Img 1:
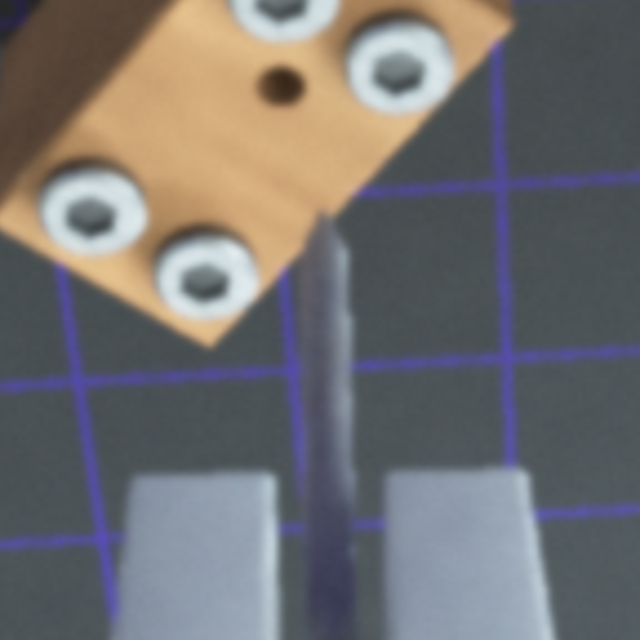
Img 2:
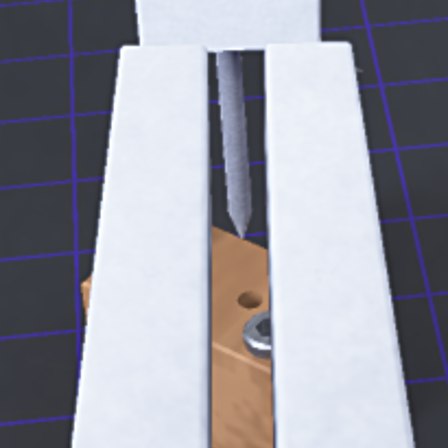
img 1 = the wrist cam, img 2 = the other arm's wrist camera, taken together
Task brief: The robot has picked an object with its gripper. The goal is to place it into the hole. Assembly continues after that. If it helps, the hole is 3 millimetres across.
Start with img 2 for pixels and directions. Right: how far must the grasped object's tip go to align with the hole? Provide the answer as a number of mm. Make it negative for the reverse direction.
0
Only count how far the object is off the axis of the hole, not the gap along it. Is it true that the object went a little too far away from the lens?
No
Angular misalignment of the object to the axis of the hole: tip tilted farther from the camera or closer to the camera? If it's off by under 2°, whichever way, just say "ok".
ok
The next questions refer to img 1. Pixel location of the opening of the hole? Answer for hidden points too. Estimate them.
(281, 86)
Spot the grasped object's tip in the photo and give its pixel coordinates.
(321, 211)
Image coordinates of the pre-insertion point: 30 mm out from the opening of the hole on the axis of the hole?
(281, 420)
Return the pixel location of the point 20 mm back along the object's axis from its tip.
(326, 445)
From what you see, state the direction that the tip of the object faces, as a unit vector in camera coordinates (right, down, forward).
[-0.03, -0.69, 0.72]
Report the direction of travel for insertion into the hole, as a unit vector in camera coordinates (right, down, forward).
[-0.02, -0.69, 0.72]
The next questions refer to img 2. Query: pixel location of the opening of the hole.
(250, 299)
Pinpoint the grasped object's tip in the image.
(242, 237)
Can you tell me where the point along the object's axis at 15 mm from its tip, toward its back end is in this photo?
(234, 132)
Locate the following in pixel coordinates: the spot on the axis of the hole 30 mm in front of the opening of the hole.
(234, 95)
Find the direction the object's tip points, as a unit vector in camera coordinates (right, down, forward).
[0.05, 0.79, 0.61]
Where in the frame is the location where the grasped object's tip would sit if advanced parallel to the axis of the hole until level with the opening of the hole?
(248, 313)
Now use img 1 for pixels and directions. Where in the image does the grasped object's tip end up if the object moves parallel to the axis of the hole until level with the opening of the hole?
(319, 90)
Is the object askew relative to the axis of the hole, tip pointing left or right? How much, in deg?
0°
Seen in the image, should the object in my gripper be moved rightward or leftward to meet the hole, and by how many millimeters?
Leftward, 2 mm
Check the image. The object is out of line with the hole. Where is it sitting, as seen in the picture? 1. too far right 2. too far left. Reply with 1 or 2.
1
